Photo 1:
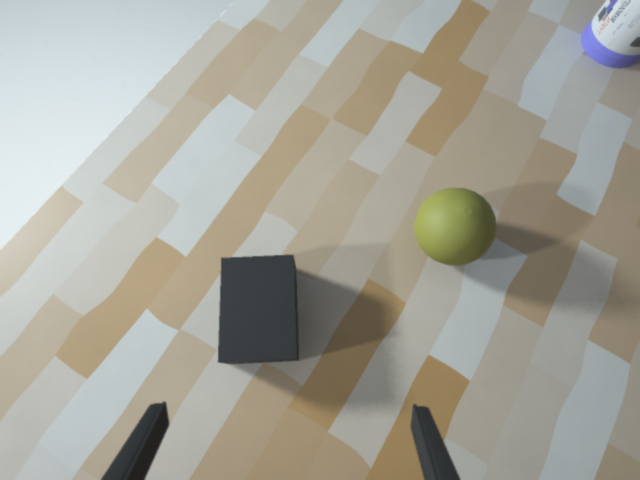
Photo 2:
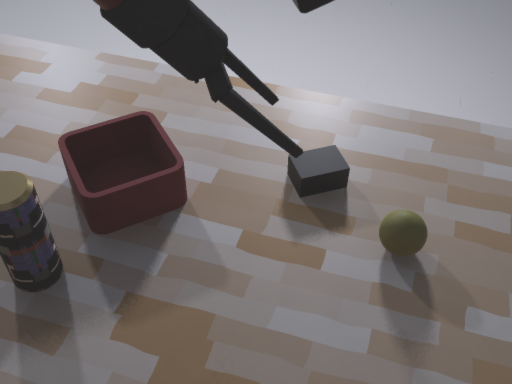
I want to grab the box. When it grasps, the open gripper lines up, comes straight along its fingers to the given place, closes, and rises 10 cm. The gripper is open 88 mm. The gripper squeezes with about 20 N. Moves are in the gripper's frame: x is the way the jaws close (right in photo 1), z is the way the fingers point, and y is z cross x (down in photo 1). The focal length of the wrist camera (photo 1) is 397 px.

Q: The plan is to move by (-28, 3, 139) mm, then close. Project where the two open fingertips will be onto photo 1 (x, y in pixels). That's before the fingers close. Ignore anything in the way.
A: (200, 262) and (327, 263)

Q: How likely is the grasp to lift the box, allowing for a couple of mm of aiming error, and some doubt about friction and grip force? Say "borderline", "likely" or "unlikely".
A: likely

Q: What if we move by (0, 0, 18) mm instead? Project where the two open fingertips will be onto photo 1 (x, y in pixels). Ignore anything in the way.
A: (184, 378) and (401, 380)
